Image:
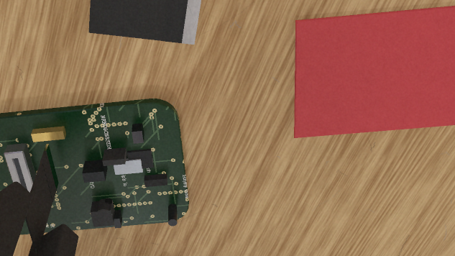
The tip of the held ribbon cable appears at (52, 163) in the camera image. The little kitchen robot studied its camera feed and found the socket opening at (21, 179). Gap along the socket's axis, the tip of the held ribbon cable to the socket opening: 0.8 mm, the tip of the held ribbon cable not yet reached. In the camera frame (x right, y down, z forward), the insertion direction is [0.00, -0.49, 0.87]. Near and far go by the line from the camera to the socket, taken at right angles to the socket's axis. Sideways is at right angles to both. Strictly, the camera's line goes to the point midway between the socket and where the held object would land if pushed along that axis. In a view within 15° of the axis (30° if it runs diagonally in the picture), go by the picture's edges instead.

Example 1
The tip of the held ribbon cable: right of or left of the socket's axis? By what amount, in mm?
8.3 mm right
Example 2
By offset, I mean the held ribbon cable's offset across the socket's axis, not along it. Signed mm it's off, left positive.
-8.3 mm
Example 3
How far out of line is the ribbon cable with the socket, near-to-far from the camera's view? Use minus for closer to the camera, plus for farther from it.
-10.9 mm
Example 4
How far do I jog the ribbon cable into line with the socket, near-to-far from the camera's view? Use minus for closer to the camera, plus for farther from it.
+10.9 mm
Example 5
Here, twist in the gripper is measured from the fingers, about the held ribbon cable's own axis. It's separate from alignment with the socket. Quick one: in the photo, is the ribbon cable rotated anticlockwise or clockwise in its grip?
It's rotated clockwise in its grip.
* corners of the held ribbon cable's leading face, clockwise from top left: (46, 144), (48, 143), (58, 182), (56, 182)
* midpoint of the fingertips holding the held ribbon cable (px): (32, 219)
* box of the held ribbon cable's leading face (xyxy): [46, 143, 58, 182]
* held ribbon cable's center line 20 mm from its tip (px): (40, 203)
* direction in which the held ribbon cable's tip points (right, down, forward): [0.00, -0.49, 0.87]
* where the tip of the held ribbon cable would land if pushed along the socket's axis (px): (53, 162)
